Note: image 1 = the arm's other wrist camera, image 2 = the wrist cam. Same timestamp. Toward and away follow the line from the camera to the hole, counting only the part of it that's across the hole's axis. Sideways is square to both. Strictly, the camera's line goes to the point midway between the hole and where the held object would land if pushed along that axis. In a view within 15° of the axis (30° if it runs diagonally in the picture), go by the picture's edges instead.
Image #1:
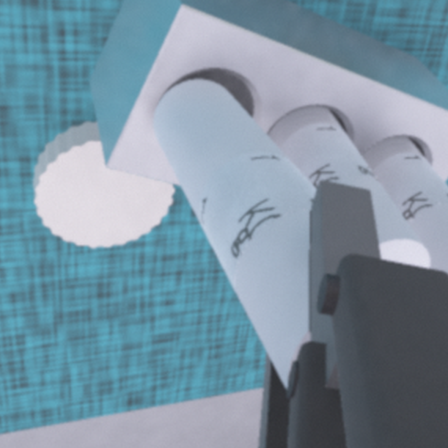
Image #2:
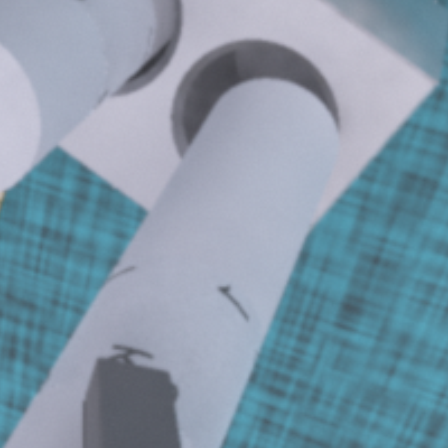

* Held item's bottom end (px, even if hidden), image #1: (195, 119)
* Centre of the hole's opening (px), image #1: (209, 116)
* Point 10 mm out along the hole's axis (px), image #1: (216, 133)
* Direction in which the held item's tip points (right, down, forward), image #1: [-0.38, -0.39, 0.84]
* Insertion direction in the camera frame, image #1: [-0.33, -0.56, 0.76]
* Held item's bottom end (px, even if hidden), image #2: (273, 138)
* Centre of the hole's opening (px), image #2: (252, 125)
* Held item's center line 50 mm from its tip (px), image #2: (195, 290)
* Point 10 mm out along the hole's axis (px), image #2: (242, 141)
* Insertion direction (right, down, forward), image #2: [0.33, -0.49, 0.80]
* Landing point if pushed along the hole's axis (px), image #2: (275, 134)
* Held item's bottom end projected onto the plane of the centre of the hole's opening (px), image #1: (194, 115)
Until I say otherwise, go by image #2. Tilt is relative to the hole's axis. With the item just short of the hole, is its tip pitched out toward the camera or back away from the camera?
Out toward the camera
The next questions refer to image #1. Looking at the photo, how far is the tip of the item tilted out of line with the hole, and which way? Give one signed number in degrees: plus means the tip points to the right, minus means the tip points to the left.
-5°
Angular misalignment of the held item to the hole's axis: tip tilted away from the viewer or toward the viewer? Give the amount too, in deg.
Away, 10°
